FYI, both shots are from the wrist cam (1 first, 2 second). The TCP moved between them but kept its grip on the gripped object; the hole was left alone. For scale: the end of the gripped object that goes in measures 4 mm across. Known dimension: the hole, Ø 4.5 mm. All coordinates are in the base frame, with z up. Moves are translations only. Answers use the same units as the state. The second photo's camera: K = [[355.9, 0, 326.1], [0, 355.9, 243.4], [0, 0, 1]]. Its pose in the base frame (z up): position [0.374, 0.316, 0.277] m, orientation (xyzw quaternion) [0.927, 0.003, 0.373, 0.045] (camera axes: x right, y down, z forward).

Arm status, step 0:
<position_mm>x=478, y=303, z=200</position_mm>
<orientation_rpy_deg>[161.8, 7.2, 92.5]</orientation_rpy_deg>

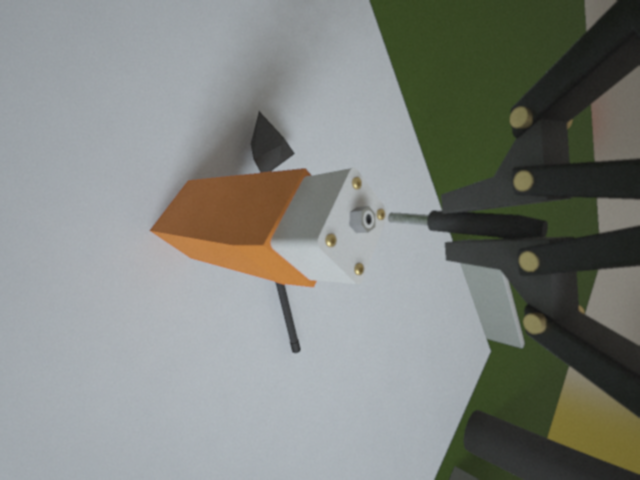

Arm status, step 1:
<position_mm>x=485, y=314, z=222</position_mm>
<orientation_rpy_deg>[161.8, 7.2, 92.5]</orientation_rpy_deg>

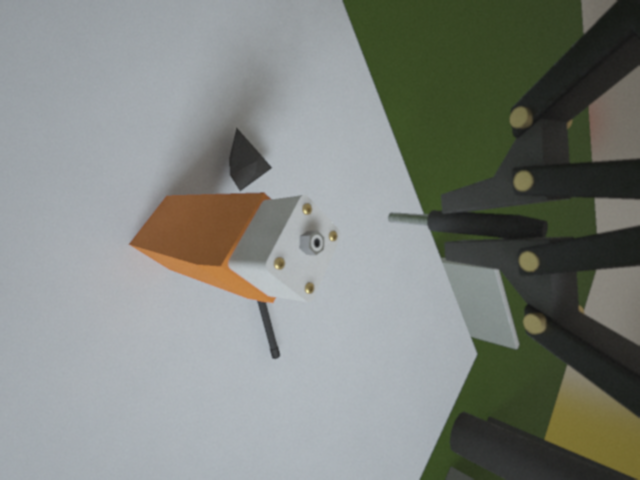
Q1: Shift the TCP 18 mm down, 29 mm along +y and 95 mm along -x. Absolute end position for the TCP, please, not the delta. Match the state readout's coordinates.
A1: x=390, y=343, z=204

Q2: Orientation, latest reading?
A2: [161.8, 7.2, 92.5]

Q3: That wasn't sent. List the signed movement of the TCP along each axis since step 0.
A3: x=7, y=11, z=22

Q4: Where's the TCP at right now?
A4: x=485, y=314, z=222
